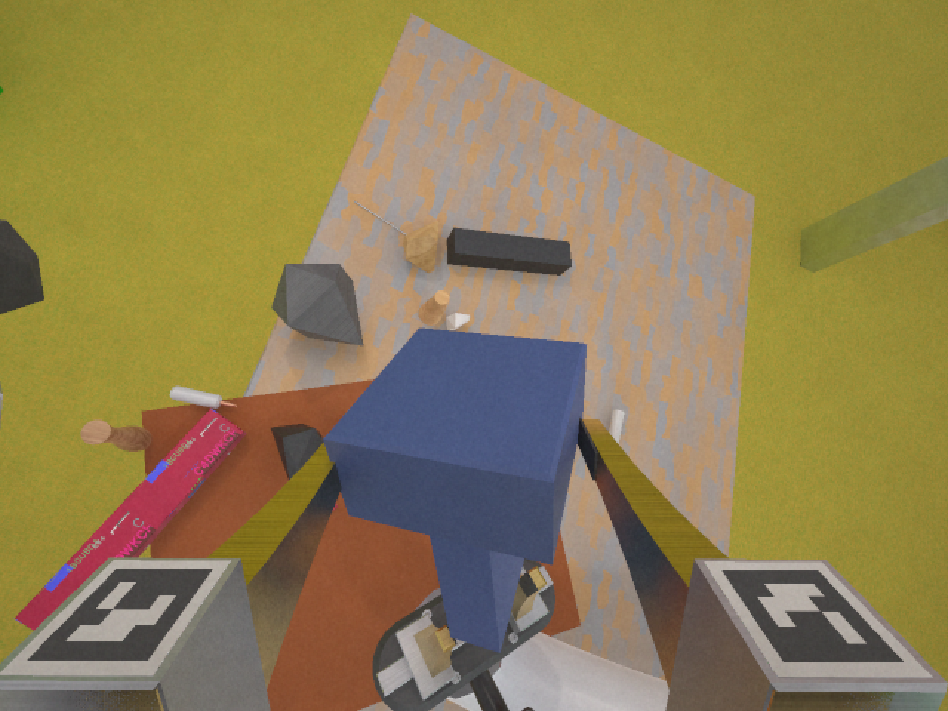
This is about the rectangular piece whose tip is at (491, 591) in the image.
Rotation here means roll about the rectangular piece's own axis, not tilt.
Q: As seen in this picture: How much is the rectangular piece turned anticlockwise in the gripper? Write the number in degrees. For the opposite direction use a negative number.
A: -18
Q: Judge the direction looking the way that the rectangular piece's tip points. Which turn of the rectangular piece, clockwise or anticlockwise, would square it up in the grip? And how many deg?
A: anticlockwise, 18 deg
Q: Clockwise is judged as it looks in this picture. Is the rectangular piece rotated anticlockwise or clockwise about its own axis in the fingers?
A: clockwise
